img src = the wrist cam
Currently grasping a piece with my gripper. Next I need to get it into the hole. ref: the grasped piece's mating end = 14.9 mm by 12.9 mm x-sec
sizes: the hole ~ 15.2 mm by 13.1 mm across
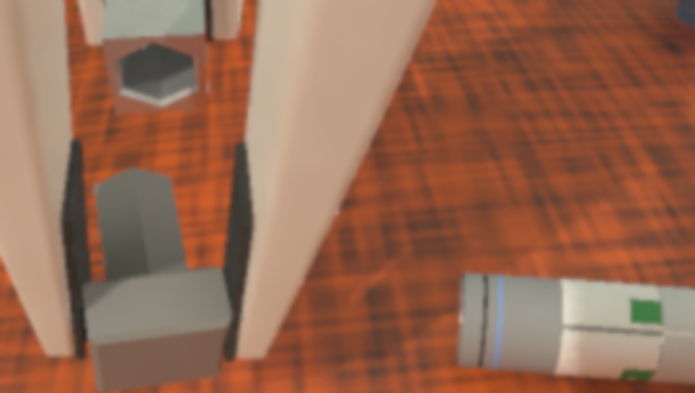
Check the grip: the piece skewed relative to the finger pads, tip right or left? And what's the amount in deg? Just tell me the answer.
left, 9°
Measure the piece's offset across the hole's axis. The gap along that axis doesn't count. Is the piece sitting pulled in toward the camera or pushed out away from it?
Pushed out away from the camera, 8.0 mm.
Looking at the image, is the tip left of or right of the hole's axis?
left
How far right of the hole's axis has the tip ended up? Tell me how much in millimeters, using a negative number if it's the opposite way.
-3.8
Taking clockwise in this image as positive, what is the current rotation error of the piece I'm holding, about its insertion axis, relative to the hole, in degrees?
+5°
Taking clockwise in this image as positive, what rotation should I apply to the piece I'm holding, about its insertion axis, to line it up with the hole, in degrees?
-5°
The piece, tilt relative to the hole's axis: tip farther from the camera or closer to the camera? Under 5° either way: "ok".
ok
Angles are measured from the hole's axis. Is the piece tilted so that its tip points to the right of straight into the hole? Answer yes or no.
no
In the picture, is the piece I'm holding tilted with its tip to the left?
Yes
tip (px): [132, 193]
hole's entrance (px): [157, 75]
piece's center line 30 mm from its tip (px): [158, 351]
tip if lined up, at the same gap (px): [155, 165]
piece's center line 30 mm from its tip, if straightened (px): [126, 352]
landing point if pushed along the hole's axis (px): [135, 104]
